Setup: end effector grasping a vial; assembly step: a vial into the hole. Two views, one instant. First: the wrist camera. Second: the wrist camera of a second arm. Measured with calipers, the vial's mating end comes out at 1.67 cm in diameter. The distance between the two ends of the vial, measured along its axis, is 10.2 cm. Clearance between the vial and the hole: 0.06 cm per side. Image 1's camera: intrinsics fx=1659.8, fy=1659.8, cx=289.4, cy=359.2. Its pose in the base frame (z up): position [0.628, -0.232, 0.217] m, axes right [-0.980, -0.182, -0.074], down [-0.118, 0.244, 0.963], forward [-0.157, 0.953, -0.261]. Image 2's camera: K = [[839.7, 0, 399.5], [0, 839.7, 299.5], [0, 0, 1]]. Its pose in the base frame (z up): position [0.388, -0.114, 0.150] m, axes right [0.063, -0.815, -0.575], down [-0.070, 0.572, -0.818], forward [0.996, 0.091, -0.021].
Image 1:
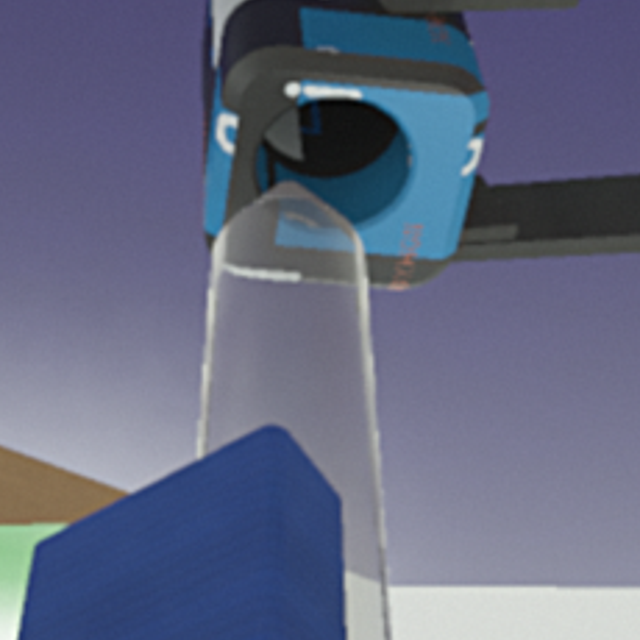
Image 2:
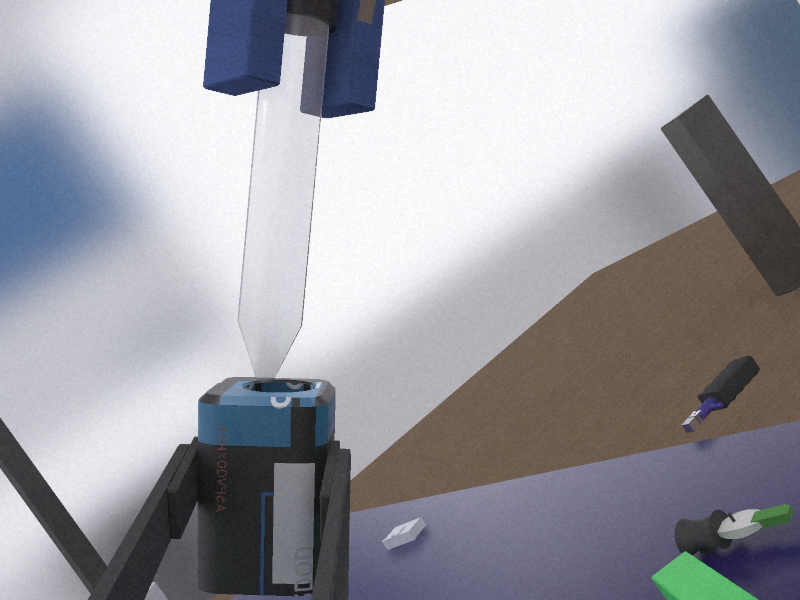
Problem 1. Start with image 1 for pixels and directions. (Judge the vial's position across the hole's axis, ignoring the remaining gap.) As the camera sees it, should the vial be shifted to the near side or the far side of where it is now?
the near side
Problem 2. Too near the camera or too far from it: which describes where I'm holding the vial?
Too far from it.
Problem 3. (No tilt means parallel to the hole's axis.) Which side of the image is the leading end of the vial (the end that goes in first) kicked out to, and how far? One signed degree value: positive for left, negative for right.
-2°
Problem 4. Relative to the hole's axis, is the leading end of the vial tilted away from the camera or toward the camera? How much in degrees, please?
4° away
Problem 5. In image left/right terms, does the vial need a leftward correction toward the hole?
No
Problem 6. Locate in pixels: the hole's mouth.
x=334, y=166
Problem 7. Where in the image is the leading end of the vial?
x=288, y=197
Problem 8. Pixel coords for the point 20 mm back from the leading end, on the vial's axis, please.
x=288, y=289
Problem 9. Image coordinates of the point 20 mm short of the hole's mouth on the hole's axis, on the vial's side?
x=347, y=268
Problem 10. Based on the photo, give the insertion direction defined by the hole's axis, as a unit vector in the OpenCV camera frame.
[-0.05, -0.63, 0.78]
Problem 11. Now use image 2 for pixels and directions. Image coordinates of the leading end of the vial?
x=264, y=380
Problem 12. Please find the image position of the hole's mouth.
x=279, y=385
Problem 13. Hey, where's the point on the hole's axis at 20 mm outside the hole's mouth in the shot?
x=280, y=307
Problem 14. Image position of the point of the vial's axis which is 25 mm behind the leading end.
x=273, y=284
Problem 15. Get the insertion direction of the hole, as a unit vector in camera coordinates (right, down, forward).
[-0.03, 1.00, 0.07]
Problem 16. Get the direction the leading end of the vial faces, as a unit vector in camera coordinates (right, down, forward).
[-0.09, 1.00, 0.01]
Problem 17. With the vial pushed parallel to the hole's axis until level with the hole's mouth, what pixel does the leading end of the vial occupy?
x=264, y=382
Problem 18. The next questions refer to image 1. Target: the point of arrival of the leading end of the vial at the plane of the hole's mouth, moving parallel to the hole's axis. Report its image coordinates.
x=288, y=196
